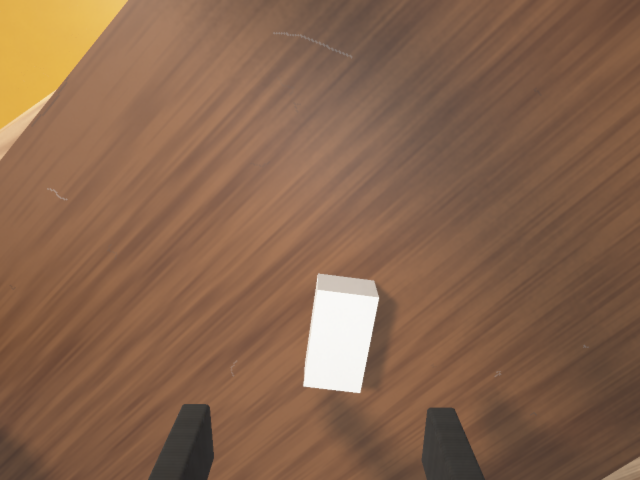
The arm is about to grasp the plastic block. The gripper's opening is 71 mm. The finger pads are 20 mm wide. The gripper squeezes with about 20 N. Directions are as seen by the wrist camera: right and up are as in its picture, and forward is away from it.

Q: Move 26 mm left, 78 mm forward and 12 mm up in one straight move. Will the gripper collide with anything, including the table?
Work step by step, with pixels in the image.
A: Path of the gripper's tip: (318, 433) to (269, 340)
Height above the table: 73 mm to -5 mm
After 58 mm, a finger hits the plastic block at (362, 382).
Answer: Yes
